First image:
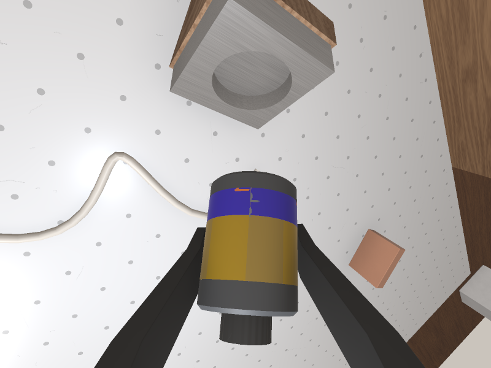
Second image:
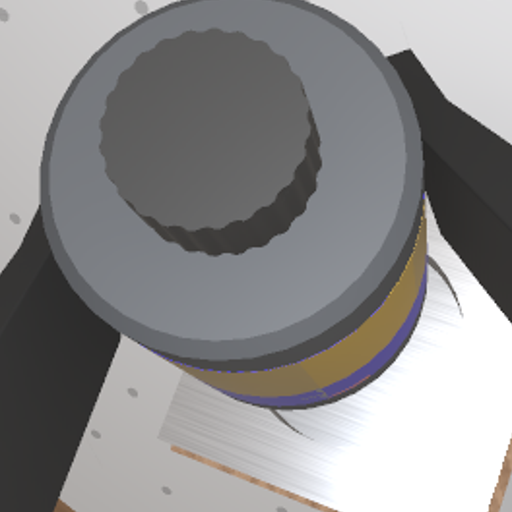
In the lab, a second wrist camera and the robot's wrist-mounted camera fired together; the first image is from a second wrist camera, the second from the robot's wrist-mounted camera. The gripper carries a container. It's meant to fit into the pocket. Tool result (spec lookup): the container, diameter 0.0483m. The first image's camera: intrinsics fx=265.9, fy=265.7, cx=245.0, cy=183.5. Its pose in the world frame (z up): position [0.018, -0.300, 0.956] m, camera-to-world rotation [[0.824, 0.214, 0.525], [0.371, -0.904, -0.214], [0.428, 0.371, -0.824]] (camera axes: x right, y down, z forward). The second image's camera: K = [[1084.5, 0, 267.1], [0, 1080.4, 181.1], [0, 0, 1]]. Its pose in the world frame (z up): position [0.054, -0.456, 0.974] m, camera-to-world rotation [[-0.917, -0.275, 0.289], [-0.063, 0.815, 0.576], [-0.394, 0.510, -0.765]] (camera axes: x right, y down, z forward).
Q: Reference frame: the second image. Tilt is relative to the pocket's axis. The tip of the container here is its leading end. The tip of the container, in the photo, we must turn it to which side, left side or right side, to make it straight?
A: right

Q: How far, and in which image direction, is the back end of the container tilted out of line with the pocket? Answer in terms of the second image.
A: 3° to the right

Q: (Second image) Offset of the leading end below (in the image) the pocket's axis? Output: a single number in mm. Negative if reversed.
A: 1.1

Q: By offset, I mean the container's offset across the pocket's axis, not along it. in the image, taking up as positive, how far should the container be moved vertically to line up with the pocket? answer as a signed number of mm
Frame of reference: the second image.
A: +1.1 mm
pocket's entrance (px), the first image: (251, 84)
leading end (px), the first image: (253, 187)
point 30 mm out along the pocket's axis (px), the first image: (251, 121)
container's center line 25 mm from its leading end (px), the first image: (251, 230)
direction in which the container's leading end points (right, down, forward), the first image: [0.06, -0.92, 0.38]
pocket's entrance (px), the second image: (351, 333)
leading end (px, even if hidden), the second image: (290, 274)
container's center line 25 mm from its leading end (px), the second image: (270, 239)
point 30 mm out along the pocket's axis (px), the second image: (334, 312)
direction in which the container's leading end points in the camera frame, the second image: [0.15, 0.30, 0.94]
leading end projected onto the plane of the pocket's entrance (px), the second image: (345, 338)
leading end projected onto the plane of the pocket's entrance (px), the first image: (254, 83)

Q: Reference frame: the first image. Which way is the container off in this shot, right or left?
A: It's off to the right.
